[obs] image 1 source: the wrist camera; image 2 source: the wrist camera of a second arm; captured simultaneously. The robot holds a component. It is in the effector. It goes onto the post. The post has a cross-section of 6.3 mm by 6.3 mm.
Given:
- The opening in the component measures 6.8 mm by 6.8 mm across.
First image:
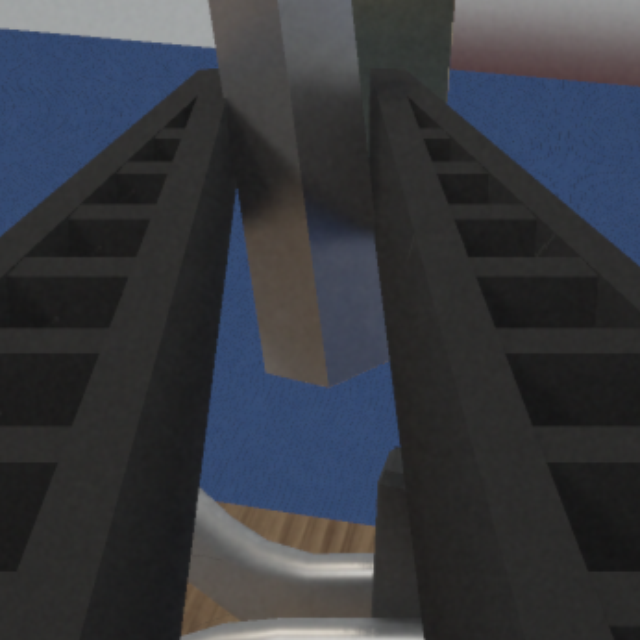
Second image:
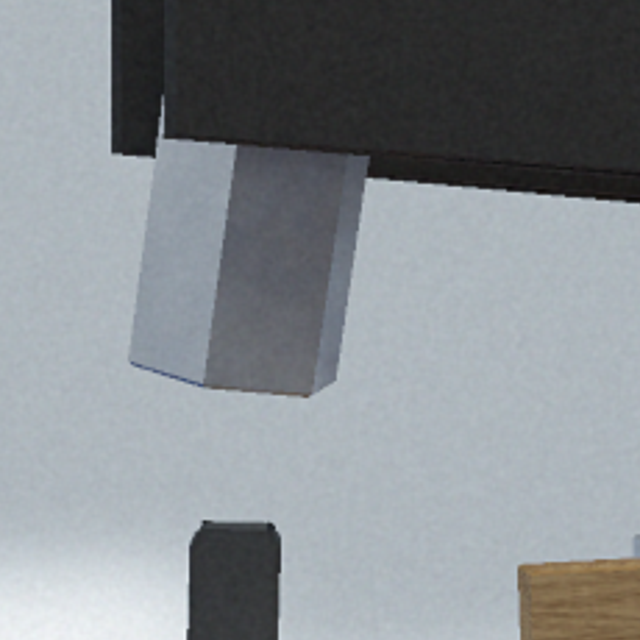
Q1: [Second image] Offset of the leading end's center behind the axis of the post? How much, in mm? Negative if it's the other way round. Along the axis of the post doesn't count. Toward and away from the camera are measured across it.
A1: -9.6

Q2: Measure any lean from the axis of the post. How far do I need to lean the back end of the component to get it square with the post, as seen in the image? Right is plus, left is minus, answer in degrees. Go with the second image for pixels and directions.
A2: -6°

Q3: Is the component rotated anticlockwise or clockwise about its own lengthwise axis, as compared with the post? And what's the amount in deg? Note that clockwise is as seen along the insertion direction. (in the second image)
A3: anticlockwise, 17 degrees

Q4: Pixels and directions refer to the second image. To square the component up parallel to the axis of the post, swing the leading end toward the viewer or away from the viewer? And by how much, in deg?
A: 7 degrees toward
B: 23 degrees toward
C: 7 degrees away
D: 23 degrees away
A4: A

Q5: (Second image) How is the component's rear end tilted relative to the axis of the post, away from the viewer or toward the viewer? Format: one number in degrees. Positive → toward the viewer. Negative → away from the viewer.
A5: 7
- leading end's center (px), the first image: [327, 348]
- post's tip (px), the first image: [415, 463]
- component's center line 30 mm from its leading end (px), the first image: [290, 70]
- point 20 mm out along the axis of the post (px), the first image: [425, 282]
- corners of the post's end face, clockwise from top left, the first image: [395, 444], [445, 453], [435, 482], [383, 472]
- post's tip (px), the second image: [236, 525]
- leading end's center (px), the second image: [233, 375]
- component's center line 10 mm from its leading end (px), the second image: [254, 224]
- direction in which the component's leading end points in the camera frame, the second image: [-0.14, 0.98, 0.11]
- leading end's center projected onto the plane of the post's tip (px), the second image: [228, 544]
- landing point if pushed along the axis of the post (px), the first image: [324, 444]

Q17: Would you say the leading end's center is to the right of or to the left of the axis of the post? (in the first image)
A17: left

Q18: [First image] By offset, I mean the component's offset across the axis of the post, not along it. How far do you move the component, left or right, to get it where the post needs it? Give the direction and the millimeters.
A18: 9.3 mm right
